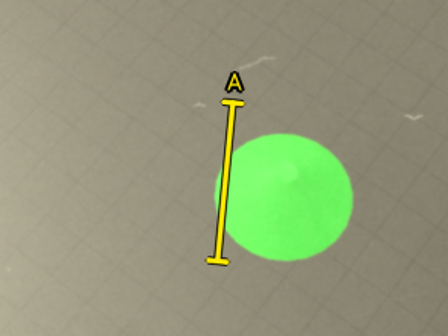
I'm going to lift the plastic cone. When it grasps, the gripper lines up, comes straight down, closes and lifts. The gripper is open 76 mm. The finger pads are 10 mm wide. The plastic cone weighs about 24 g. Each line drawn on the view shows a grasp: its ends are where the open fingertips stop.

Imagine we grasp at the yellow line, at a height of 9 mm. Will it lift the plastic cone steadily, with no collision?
No
